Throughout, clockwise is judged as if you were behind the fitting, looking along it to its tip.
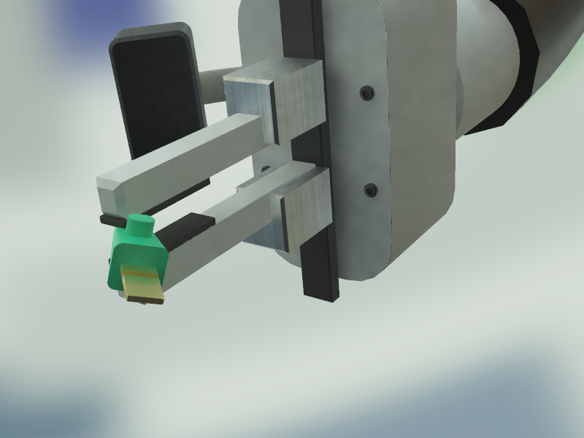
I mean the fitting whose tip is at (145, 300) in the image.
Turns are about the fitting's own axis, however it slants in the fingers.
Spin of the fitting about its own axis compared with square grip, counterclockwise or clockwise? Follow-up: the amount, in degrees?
20° counterclockwise
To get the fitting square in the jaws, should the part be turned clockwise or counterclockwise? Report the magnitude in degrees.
20° clockwise
